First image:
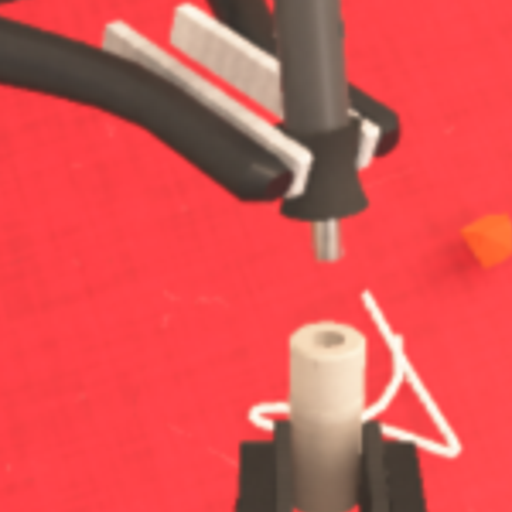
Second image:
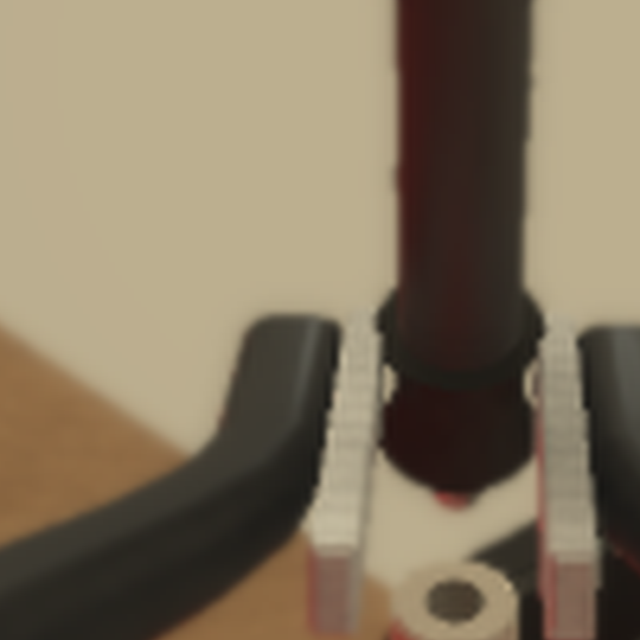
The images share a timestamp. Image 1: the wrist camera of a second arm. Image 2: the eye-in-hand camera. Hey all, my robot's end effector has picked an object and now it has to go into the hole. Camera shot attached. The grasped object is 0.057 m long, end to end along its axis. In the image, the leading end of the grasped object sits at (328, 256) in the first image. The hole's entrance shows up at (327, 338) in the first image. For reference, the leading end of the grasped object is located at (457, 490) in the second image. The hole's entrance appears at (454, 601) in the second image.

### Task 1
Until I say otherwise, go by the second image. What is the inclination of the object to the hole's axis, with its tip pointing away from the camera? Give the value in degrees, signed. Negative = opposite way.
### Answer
8

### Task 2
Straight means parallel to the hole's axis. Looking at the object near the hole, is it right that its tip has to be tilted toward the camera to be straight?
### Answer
Yes

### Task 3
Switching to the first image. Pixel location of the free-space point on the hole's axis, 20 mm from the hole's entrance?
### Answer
(330, 182)

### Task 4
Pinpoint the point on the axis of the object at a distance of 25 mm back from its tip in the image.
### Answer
(310, 43)

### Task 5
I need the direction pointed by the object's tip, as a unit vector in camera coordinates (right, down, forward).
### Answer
[0.09, 0.95, 0.29]

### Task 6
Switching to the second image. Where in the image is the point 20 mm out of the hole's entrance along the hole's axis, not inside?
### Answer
(461, 382)

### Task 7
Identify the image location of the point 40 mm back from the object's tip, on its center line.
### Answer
(464, 14)

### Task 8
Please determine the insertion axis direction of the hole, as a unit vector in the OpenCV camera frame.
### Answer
[-0.02, 0.85, 0.53]

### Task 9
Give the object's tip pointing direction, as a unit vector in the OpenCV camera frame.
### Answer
[-0.01, 0.77, 0.64]

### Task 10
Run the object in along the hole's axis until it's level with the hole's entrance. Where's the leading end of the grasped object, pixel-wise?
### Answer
(453, 603)

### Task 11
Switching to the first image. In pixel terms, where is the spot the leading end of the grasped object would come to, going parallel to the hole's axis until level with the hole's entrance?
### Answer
(326, 338)
